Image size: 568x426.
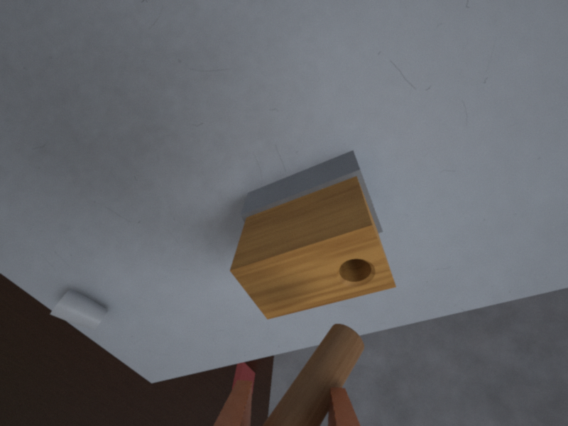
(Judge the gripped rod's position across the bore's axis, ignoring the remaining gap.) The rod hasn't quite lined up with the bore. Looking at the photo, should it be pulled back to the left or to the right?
It should be pulled back to the right.
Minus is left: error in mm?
-7.8 mm
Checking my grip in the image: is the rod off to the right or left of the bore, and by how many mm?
Left, 7.8 mm
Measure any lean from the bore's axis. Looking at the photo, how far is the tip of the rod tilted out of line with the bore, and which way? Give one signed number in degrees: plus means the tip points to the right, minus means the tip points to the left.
34.6°
